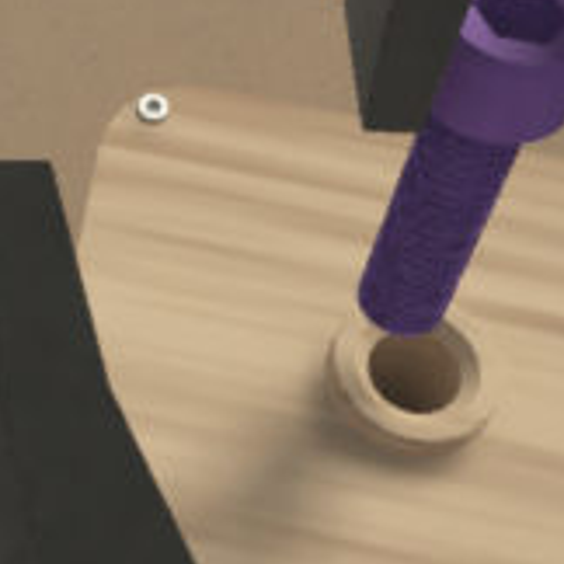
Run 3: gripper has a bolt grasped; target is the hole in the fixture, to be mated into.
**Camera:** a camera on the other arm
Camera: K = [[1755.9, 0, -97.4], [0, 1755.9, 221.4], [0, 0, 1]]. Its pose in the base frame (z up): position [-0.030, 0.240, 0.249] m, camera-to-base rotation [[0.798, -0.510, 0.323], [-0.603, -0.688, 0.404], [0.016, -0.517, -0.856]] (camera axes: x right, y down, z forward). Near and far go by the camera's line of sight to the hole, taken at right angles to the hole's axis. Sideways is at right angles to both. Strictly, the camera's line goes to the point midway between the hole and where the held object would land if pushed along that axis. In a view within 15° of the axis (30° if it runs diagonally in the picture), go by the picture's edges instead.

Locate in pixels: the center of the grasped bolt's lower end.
(399, 302)
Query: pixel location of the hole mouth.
(418, 365)
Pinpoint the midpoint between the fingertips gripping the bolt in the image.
(493, 70)
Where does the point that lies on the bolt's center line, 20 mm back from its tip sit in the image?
(448, 186)
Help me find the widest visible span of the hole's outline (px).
98
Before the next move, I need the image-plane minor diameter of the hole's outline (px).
80
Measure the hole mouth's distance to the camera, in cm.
20.8 cm
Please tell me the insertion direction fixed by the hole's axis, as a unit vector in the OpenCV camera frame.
[-0.02, 0.52, 0.86]
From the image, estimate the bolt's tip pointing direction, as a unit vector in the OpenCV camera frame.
[-0.02, 0.62, 0.78]
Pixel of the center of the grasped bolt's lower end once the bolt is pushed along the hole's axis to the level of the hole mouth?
(379, 339)
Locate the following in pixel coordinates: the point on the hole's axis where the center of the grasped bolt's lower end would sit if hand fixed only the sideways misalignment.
(439, 328)
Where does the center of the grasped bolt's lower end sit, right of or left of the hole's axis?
left
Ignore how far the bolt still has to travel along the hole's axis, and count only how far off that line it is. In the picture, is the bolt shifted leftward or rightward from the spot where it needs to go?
It's shifted leftward.
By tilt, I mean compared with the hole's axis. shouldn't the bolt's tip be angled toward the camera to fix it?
no
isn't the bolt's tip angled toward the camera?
yes
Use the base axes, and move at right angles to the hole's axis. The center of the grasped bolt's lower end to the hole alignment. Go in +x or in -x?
+x
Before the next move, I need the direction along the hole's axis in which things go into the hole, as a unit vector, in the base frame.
[0.00, 0.00, -1.00]
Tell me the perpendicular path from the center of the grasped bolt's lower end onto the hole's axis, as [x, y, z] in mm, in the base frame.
[1.1, -4.9, 0.0]
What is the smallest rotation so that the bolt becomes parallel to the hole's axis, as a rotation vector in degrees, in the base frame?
[6, -5, 0]
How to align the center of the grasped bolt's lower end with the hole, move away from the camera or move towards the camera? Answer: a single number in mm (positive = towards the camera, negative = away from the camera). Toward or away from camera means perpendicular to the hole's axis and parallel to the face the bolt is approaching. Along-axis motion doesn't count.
1
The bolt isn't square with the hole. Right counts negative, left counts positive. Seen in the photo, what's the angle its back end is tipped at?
4°
